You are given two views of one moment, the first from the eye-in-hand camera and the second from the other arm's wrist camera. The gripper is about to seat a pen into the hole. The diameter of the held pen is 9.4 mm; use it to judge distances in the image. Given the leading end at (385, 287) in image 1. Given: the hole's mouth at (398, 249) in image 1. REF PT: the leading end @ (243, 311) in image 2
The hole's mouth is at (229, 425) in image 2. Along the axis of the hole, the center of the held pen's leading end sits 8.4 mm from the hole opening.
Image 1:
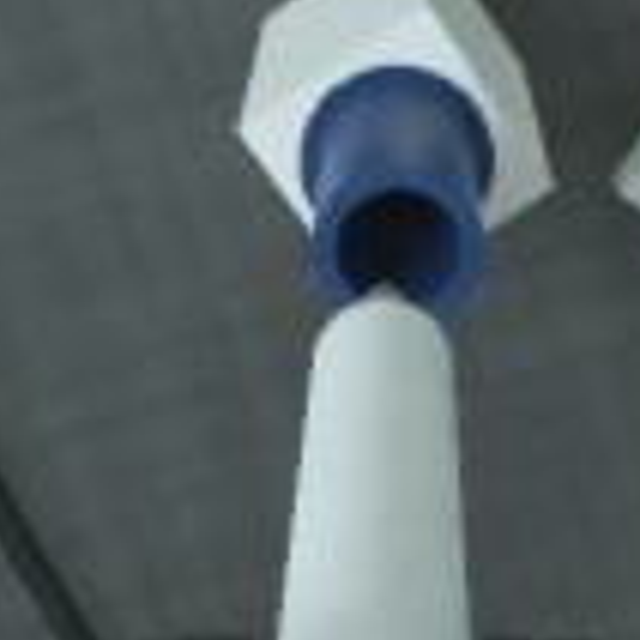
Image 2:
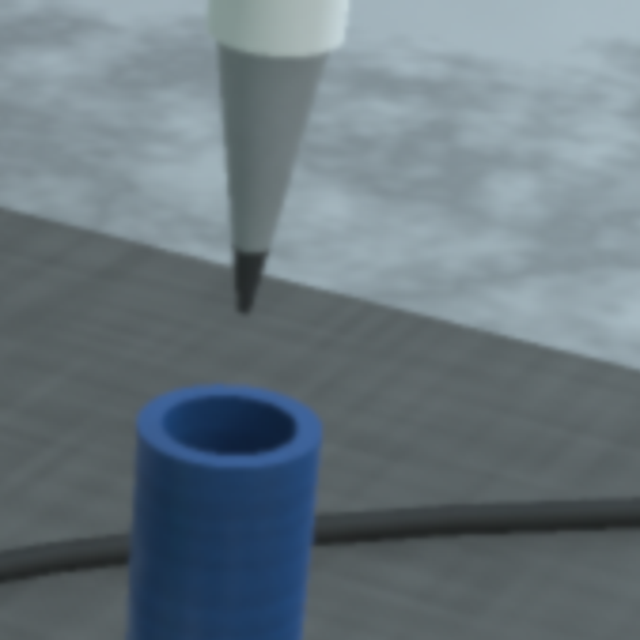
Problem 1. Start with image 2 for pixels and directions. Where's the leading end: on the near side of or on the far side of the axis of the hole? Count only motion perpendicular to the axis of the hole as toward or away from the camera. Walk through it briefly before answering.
Image 2: leading end at (243, 311), hole at (229, 425)
Image 1: leading end at (385, 287), hole at (398, 249)
Let g be the gap along the axis, d the offset away from image 2's camera, and s the offset to the right in image 2
s ≈ 0.4 mm
In image 2 it looks 8.1 mm out along the axis: 0.9 g + 0.43 d = 8.1
In image 1 it looks -1.1 mm across the axis (right is positive): -0.74 d - 0.67 s = -1.1
Solving: g = 8.5 mm, d = 1.1 mm
Answer: Far side
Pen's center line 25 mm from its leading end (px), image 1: (382, 389)
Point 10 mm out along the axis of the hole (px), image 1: (399, 287)
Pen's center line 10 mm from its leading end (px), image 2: (258, 176)
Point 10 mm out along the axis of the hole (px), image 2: (239, 296)
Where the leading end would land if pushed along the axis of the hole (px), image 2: (235, 419)
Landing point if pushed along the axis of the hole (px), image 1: (385, 255)
